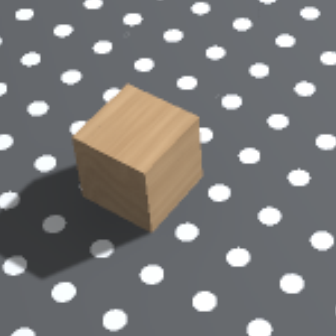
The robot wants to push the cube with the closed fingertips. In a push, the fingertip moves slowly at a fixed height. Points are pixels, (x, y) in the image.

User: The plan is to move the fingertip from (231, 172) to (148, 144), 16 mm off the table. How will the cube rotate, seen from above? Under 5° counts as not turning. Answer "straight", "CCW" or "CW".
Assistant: CCW
